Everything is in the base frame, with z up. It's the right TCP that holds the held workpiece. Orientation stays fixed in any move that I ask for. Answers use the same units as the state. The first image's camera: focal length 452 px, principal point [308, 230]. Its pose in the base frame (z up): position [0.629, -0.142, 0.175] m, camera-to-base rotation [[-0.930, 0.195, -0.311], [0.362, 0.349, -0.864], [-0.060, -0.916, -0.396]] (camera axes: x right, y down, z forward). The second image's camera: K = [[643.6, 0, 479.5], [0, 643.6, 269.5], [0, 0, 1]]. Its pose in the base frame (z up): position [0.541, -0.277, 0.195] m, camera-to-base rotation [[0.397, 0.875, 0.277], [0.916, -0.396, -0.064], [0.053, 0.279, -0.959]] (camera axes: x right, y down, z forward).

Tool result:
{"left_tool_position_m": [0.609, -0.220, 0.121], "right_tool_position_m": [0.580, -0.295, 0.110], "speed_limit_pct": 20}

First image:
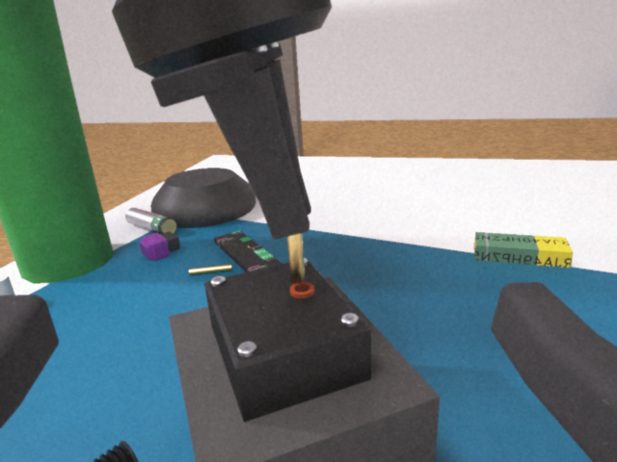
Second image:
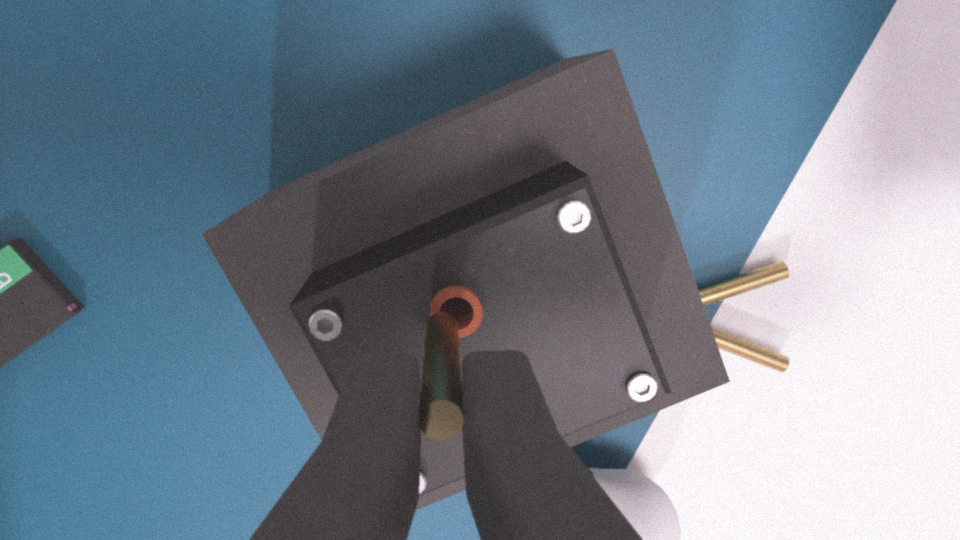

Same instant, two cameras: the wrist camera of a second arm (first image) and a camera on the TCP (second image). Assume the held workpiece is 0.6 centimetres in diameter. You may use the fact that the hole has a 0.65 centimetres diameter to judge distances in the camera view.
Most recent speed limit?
20%
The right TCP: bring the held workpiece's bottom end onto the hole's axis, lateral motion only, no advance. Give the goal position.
[0.579, -0.292, 0.110]
